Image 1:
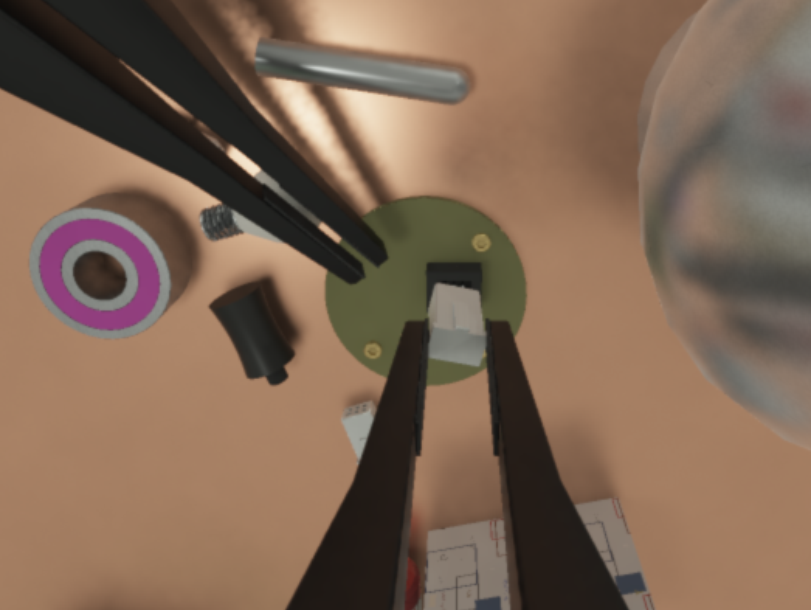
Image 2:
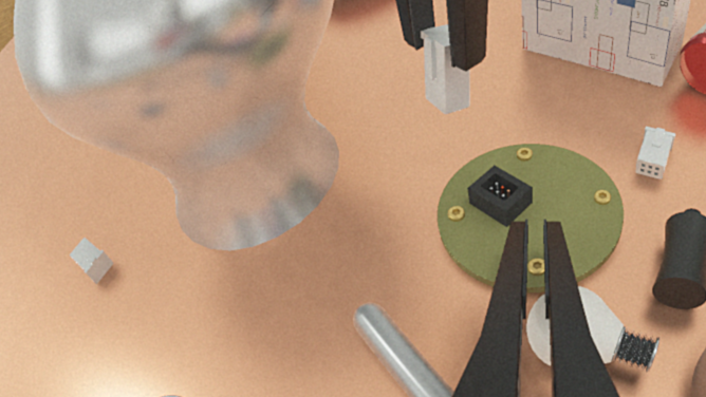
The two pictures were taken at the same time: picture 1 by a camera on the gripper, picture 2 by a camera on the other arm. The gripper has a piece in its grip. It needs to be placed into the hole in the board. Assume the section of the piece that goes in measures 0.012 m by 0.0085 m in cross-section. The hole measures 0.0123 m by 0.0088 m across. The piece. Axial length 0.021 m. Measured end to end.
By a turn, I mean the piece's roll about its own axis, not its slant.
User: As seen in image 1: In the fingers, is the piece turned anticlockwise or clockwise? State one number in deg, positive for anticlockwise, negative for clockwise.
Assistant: -14
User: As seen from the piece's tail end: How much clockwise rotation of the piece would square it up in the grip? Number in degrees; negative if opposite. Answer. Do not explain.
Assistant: -14
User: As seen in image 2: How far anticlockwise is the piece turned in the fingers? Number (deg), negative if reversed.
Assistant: -14
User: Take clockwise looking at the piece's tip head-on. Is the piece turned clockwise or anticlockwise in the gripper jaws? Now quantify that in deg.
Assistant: Anticlockwise, 14°
